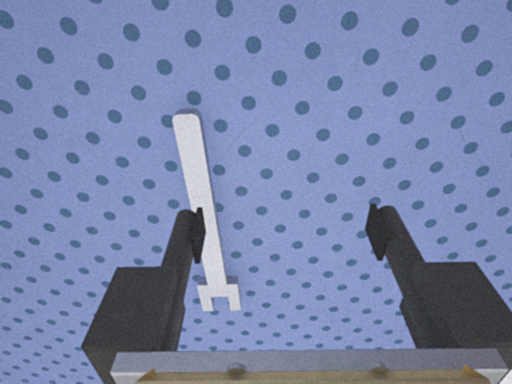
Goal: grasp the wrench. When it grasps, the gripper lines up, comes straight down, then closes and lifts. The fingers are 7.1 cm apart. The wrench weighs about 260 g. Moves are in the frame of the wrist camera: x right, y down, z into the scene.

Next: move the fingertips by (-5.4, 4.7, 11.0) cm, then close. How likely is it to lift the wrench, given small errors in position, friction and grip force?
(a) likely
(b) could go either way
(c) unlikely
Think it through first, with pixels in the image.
Open fingertips: (157, 268) and (248, 267)
Their height above the table: 2.1 cm
Way in: clear.
Between the pads: nothing. They close 1.1 cm short of it.
Answer: c
